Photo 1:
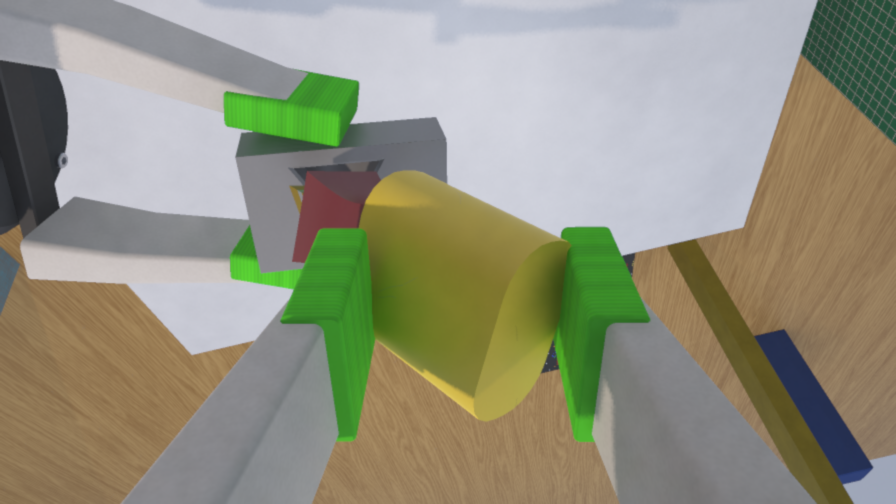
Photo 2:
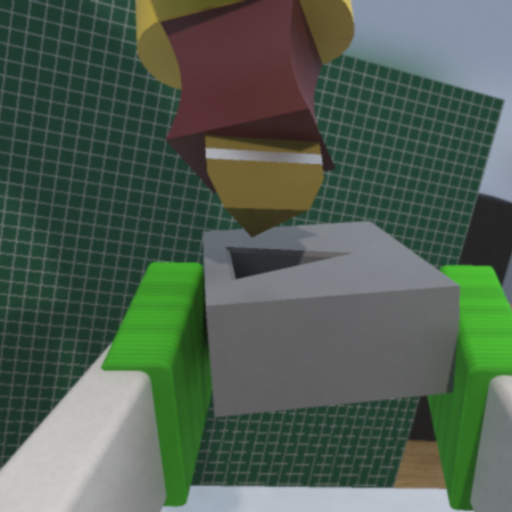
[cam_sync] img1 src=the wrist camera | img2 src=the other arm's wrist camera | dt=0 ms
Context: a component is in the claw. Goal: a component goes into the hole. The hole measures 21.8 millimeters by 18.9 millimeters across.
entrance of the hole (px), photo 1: (339, 187)
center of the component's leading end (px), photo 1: (309, 199)
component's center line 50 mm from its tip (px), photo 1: (451, 287)
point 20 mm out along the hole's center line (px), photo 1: (343, 226)
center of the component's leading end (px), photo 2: (262, 219)
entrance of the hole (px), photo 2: (270, 258)
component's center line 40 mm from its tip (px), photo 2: (242, 2)
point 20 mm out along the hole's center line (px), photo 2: (264, 136)
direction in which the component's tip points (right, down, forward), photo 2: [0.11, 0.95, -0.30]
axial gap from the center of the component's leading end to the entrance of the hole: 8 mm
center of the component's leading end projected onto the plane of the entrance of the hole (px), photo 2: (264, 270)
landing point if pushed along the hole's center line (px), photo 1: (309, 184)
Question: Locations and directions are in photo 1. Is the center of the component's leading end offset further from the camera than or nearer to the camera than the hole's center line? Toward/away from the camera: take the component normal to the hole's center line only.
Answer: nearer
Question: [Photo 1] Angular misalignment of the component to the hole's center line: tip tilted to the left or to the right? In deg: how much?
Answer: left, 33.3 degrees
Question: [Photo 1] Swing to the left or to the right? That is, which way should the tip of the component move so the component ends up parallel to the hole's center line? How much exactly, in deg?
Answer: right, 33.3 degrees
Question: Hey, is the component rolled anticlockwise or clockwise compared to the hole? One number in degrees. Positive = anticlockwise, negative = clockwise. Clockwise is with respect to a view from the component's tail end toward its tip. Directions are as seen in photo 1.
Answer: -19.8
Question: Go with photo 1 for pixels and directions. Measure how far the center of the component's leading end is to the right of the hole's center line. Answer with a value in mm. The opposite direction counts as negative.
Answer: -8
